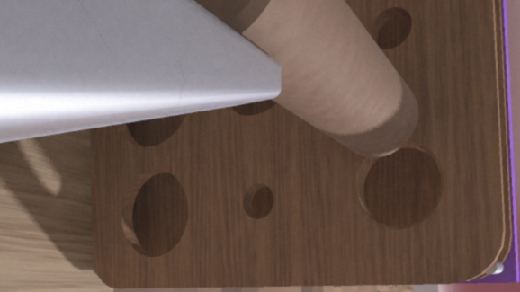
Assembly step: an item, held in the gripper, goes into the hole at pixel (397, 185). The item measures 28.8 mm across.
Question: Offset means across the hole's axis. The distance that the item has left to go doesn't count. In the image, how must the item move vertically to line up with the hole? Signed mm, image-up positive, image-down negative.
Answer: -24.2 mm
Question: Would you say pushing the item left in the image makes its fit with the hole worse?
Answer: Yes
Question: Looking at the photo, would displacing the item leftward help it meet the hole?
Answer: No
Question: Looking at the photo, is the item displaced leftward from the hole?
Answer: Yes
